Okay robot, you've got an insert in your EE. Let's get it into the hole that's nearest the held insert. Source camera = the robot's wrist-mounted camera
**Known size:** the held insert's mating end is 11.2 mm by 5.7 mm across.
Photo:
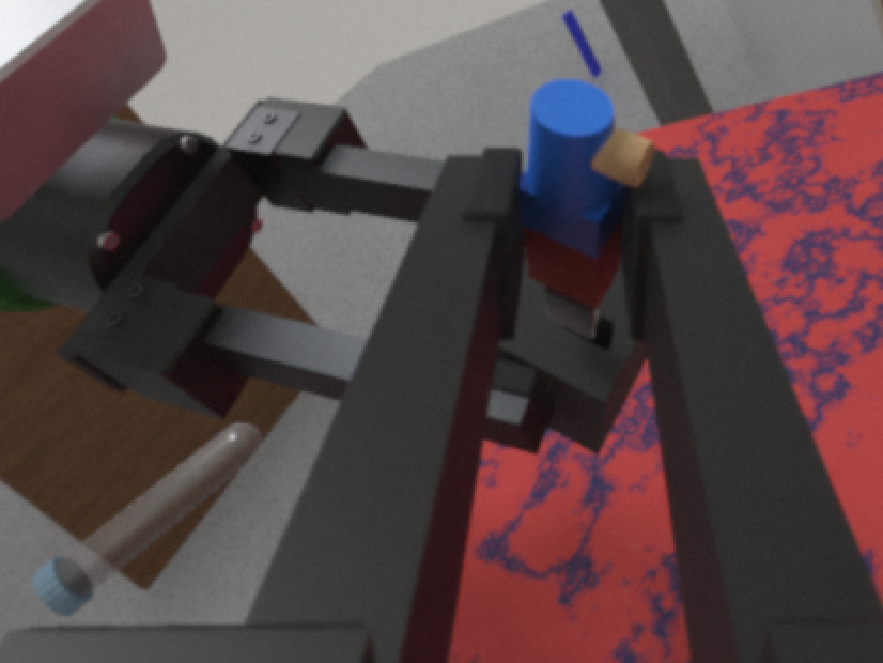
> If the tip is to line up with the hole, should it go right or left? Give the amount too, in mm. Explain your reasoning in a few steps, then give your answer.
Tip at (575, 318), hole at (591, 326)
Gap along the axis ≈ 7.7 mm
Pushed straight in, it lands at (574, 332)
Its miss has a component of 15.9 px left
Scale that way ≈ 4.43 px/mm
Offset = 15.9 / 4.43 = 3.6 mm
Answer: 3.6 mm right
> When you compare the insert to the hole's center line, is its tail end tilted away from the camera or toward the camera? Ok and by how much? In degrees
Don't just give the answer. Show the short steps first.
If it were straight, the insert would be seen about 24° from end-on
It's seen about 25° from end-on
Its tail end leans 25 - 24 = 1° away from the camera, so its tip points toward the camera
Answer: 1° away
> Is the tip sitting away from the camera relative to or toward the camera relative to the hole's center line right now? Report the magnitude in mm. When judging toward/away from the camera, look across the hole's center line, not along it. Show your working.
Tip at (575, 318), hole at (591, 326)
Gap along the axis ≈ 7.7 mm
Pushed straight in, it lands at (574, 332)
Its miss has a component of 6.7 px toward the camera
Scale that way ≈ 4.17 px/mm
Offset = 6.7 / 4.17 = 1.6 mm
Answer: 1.6 mm toward
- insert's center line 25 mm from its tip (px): (574, 261)
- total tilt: 2°
